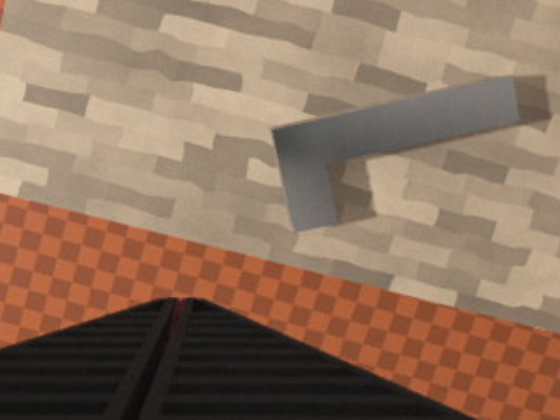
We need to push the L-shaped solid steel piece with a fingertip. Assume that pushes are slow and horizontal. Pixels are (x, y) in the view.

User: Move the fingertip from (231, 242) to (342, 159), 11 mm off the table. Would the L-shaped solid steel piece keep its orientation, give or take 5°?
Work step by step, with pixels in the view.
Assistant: In the view, it goes mostly right.
The center of mass is at (372, 139).
The push's line passes through the center of mass.
Pushing right, through the center of mass, slides it with almost no turn.
Answer: Yes
